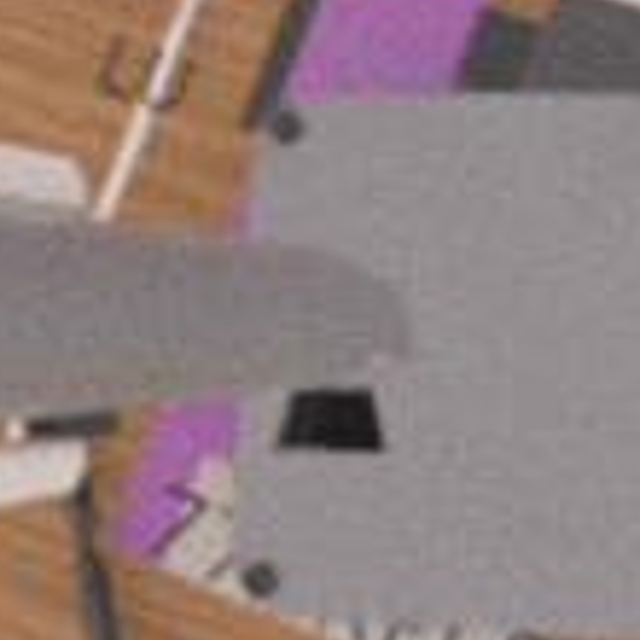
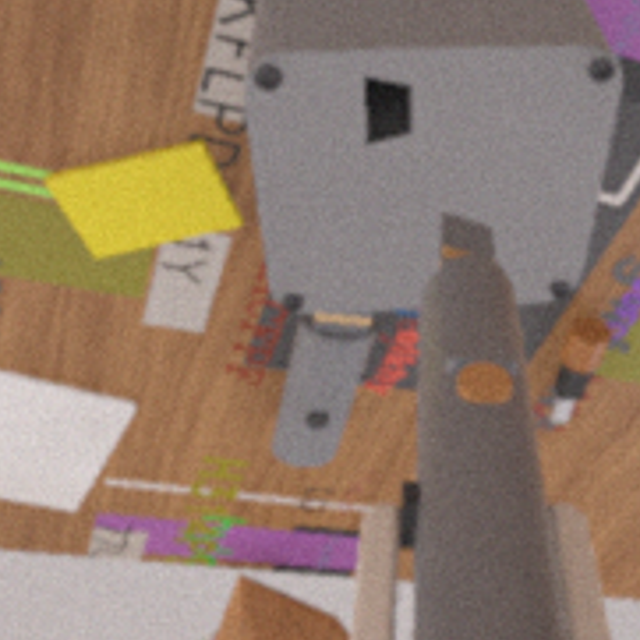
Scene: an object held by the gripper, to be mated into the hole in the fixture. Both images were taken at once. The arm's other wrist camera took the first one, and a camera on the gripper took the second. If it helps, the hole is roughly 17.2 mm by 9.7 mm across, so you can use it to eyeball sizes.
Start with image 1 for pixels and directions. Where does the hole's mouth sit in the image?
x=331, y=419
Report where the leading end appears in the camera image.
x=369, y=316
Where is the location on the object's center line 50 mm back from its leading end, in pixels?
x=148, y=314
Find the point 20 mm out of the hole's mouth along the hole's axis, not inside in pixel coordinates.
x=295, y=415
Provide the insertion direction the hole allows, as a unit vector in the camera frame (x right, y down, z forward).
[0.14, 0.11, 0.98]
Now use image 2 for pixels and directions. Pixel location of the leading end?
x=463, y=243
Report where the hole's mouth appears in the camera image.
x=388, y=111
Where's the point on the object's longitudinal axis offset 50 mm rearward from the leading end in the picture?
x=476, y=447
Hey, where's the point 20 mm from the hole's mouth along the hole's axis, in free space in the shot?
x=394, y=171
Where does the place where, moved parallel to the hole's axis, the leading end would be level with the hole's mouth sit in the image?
x=446, y=151
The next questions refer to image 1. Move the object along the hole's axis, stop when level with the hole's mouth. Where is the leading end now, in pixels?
x=409, y=335
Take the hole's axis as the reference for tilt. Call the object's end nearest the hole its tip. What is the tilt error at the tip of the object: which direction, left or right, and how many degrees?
Right, 11°
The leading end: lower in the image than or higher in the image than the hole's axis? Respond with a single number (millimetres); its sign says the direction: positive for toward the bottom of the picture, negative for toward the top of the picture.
-12.1
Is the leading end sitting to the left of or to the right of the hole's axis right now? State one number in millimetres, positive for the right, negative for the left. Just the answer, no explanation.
+11.6
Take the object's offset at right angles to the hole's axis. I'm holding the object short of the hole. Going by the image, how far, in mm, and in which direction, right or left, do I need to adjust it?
11.6 mm, left
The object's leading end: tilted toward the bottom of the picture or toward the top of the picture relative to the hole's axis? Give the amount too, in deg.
up, 5°
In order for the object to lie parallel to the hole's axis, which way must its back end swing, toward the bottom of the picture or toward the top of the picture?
up
